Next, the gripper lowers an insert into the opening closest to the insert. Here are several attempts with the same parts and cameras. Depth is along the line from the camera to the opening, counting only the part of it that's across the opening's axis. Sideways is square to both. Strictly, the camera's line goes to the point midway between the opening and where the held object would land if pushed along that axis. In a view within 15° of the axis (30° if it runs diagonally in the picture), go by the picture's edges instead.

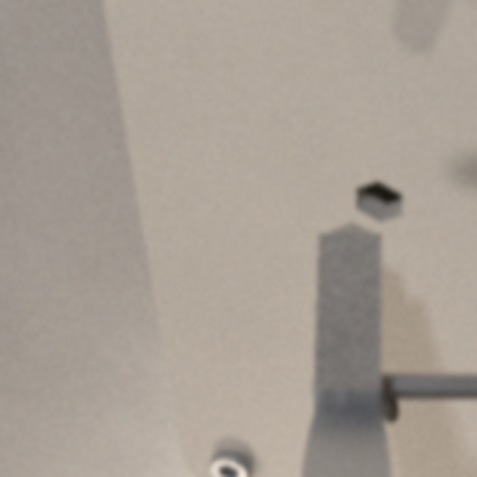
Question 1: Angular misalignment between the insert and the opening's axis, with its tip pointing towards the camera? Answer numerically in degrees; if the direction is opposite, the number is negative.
-6
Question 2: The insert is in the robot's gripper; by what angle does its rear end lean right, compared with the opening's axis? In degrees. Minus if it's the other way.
+12
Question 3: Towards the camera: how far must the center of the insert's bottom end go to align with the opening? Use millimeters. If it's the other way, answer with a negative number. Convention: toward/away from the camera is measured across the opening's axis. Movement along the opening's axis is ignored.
-2.7
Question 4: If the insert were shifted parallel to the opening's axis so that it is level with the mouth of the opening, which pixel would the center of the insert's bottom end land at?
[374, 175]
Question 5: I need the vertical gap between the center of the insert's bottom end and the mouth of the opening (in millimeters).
8.3 mm

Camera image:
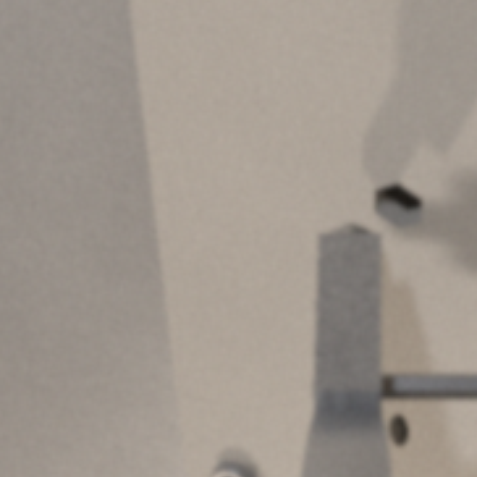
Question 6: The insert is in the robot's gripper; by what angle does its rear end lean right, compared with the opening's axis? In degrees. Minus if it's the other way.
+17
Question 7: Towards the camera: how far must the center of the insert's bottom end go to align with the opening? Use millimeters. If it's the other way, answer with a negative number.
+3.0
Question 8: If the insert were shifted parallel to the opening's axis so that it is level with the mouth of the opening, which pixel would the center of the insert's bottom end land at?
[363, 217]
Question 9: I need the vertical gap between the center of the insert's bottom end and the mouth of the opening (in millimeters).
3.1 mm

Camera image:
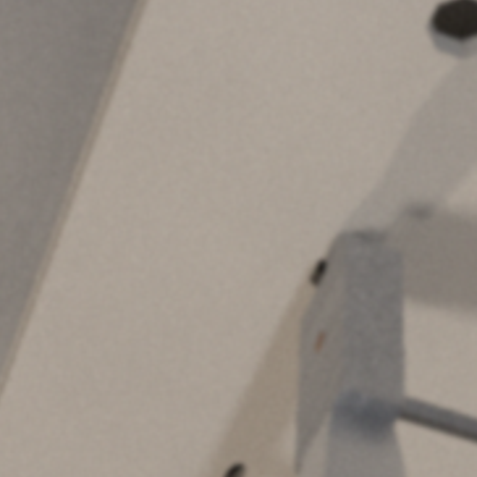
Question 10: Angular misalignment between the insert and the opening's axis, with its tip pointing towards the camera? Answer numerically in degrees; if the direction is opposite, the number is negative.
0
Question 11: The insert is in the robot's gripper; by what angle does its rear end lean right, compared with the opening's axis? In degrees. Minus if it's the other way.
0
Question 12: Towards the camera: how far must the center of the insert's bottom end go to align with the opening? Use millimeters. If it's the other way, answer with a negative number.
-3.5
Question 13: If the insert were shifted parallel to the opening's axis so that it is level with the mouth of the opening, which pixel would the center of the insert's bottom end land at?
[351, 245]
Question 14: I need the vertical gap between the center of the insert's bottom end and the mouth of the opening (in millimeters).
0.2 mm

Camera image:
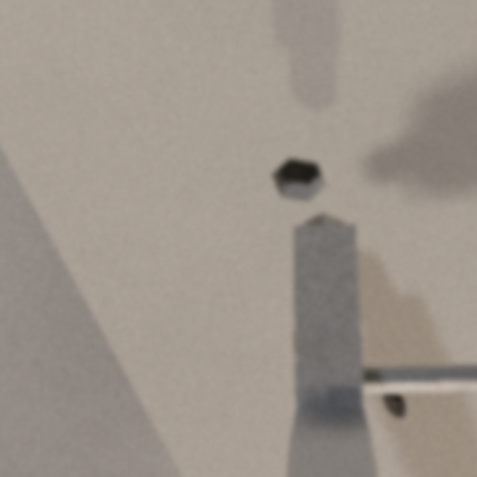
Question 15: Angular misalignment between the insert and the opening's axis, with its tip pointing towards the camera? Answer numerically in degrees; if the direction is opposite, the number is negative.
+4
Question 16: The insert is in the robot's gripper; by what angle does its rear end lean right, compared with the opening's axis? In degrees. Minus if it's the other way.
+3
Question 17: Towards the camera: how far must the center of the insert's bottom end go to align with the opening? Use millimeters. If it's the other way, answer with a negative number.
+0.9
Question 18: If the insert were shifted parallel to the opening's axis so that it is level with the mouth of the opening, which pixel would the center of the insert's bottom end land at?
[326, 191]
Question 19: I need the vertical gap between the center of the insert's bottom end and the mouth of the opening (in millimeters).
5.5 mm

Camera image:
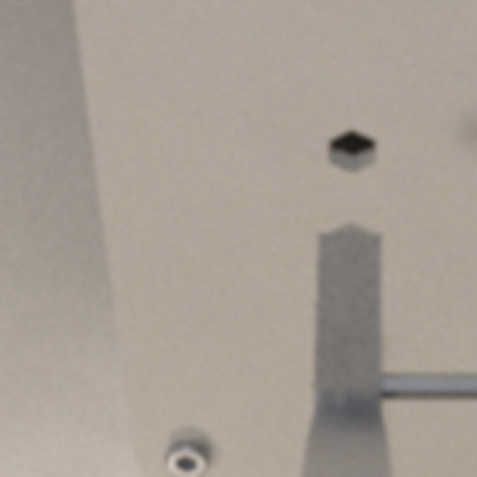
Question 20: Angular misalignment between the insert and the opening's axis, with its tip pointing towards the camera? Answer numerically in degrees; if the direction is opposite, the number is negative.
0
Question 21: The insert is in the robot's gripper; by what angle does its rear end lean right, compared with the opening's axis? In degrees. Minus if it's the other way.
0
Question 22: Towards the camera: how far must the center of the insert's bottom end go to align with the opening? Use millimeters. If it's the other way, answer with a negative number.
0.0
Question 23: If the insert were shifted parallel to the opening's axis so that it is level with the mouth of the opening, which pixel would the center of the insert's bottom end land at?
[352, 151]
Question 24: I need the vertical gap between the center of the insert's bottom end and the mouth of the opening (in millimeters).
12.0 mm
